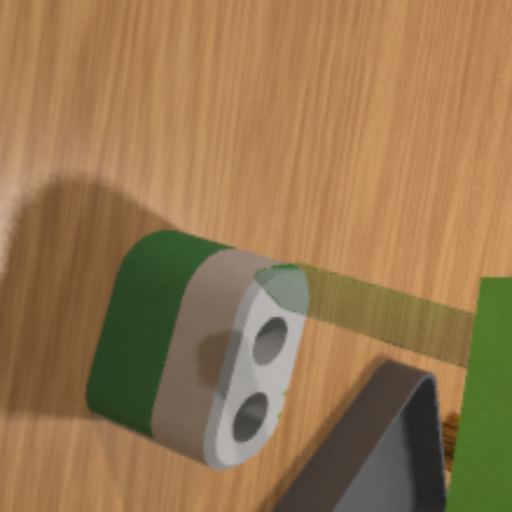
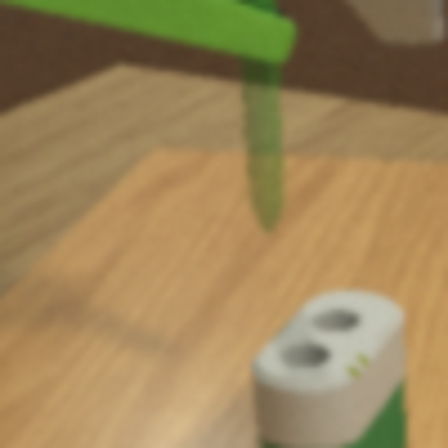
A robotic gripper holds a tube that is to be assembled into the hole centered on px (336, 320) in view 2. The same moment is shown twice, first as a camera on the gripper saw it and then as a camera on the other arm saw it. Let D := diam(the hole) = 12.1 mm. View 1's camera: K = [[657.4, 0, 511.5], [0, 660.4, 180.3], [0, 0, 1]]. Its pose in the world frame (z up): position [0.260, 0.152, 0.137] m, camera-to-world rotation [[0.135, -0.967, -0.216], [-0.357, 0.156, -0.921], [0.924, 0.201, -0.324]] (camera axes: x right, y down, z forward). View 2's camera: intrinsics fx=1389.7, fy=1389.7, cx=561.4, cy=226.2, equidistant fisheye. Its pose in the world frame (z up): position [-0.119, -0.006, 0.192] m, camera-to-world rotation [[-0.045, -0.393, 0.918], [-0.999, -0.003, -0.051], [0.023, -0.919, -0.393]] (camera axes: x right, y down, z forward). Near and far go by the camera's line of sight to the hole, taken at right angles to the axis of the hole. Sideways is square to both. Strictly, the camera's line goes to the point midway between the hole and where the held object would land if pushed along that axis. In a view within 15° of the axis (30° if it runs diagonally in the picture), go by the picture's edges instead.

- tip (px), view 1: (258, 274)
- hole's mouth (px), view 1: (270, 341)
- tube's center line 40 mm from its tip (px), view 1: (434, 329)
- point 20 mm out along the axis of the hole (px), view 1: (339, 365)
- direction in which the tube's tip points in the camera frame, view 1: [-0.92, -0.20, 0.32]
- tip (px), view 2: (269, 232)
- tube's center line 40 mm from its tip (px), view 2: (260, 82)
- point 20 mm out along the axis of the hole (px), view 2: (332, 245)
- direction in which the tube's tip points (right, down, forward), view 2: [-0.02, 0.92, 0.39]
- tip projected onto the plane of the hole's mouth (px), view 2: (272, 274)
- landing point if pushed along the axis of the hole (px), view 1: (211, 260)
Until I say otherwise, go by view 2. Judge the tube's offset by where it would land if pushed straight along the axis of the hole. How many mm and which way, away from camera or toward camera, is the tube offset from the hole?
28.8 mm away from the camera.
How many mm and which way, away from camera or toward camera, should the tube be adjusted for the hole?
28.8 mm toward the camera.
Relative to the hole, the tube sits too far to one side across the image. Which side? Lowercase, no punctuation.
left
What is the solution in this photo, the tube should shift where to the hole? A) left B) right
B
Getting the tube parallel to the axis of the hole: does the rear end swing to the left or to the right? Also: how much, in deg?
0°
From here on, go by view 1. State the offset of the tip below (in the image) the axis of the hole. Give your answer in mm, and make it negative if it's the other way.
-12.3
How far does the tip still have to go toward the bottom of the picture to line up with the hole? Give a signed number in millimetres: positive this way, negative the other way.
12.3
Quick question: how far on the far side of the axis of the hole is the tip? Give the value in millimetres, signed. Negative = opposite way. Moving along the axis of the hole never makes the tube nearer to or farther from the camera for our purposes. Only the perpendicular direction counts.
-30.3
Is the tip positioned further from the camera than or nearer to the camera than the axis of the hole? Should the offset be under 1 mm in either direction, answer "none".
nearer
